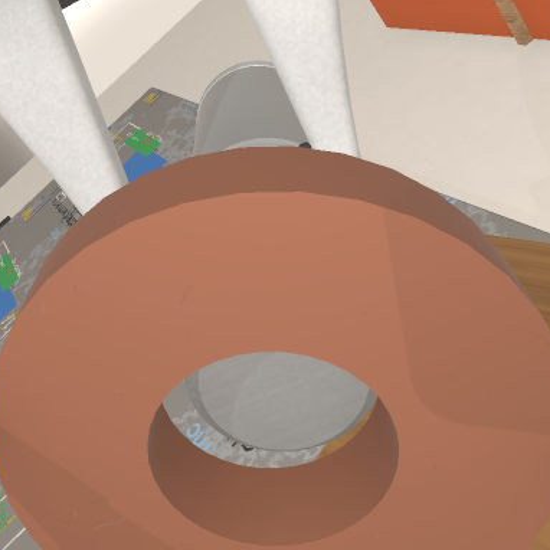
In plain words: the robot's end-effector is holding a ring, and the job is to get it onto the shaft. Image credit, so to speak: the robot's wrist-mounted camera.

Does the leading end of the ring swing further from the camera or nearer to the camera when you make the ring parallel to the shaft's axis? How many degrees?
1° further
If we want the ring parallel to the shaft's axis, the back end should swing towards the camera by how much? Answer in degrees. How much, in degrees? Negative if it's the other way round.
1
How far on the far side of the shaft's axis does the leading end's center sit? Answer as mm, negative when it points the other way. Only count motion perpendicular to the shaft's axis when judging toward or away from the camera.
-2
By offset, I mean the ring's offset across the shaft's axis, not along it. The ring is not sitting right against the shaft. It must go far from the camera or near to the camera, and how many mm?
Far from the camera, by 2 mm.
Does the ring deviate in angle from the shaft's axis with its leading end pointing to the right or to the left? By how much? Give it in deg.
1° right
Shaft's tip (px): x=283, y=382
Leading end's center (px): x=267, y=383
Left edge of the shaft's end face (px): x=198, y=387
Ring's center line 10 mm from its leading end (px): x=270, y=441
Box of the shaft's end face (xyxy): [198, 309, 369, 450]
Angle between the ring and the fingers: 1°
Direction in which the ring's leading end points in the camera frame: [0.08, -0.41, 0.91]
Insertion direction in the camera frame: [0.07, -0.39, 0.92]
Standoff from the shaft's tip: 3 mm
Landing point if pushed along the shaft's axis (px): x=266, y=367
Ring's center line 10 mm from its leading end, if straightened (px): x=271, y=440
